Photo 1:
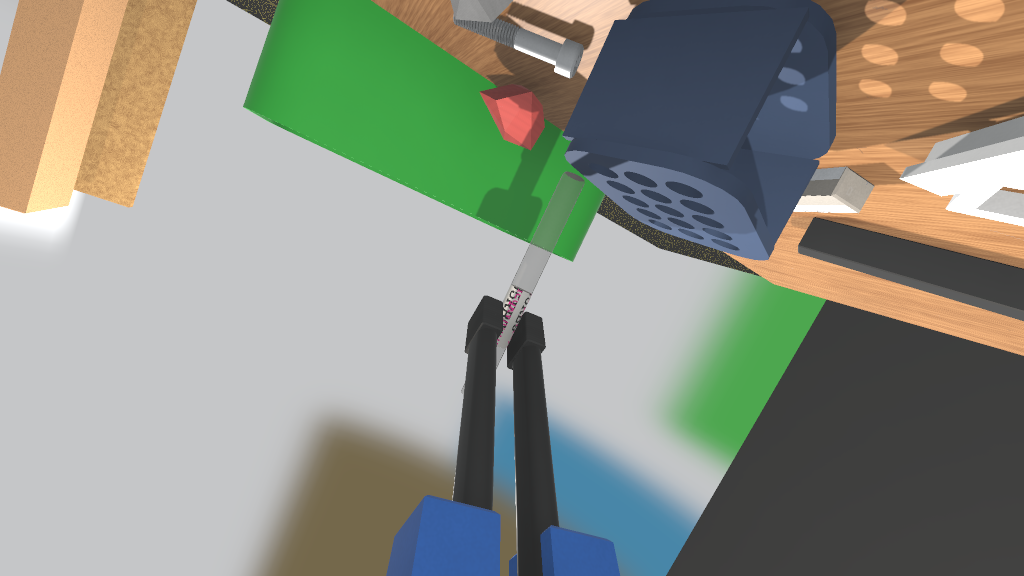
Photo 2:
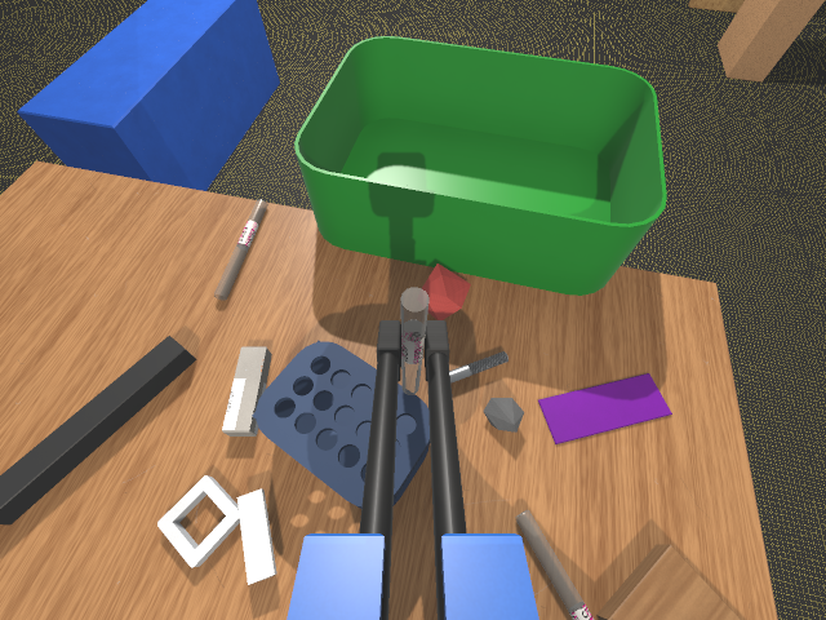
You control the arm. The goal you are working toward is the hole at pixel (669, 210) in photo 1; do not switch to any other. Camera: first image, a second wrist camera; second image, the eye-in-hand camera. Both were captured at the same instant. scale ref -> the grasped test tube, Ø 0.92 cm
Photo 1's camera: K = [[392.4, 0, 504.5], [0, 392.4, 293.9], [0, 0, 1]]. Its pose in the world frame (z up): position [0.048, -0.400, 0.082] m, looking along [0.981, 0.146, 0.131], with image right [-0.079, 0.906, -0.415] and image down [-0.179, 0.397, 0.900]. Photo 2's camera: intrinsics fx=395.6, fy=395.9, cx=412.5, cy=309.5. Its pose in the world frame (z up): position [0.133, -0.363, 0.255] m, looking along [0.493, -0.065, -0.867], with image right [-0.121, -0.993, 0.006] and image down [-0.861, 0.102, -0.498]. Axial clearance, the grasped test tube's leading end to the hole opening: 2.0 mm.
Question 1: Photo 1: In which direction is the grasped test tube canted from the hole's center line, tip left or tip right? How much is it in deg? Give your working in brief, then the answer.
Tip at [574, 176]
50 mm back along its center line: [519, 293]
If it were straight, that would be at [520, 293]
The difference has a component of 0.1 px left
At about 2.49 px/mm, that's 0.1 / 2.49 = 0.0 mm
Its tail end leans asin(0.0 / 50) = 0° that way
Answer: 0 degrees
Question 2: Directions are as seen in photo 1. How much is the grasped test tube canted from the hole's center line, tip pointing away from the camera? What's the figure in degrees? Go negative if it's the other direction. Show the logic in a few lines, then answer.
If it were straight, the grasped test tube would be seen about 78° from end-on
It's seen about 76° from end-on
Its tail end leans 78 - 76 = 2° toward the camera, so its tip points away from the camera
Answer: +2
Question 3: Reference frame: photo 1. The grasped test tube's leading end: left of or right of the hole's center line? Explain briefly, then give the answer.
Tip at [574, 176], hole at [669, 210]
Gap along the axis ≈ 2.0 mm
Pushed straight in, it lands at [576, 171]
Its miss has a component of 100.4 px left
Scale that way ≈ 2.68 px/mm
Offset = 100.4 / 2.68 = 37.5 mm
Answer: Left
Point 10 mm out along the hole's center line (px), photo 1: [656, 235]
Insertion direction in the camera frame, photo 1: [0.42, -0.90, -0.13]
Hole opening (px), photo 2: [344, 415]
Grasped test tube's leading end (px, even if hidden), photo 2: [410, 387]
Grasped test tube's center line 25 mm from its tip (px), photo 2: [411, 372]
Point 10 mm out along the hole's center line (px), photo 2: [341, 410]
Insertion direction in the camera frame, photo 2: [-0.01, 0.50, 0.87]
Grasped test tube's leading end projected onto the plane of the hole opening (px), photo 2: [410, 388]
